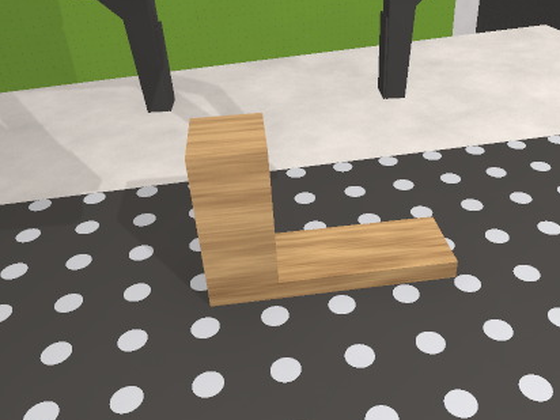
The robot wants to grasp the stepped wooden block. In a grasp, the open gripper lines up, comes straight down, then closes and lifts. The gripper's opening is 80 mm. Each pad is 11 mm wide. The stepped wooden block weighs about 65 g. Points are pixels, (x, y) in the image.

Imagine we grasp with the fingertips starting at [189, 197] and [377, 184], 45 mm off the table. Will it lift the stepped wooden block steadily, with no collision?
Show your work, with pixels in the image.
Way in: clear.
The fingers overlap it by 29 mm from their tips.
Width at the pads: 30 mm
Once gripped, the pads press on it head-on.
Weight: about 65 g
Center of mass: [269, 222], 13 mm horizontally from the middle of where it's gripped
The pads can hold that.
Answer: Yes
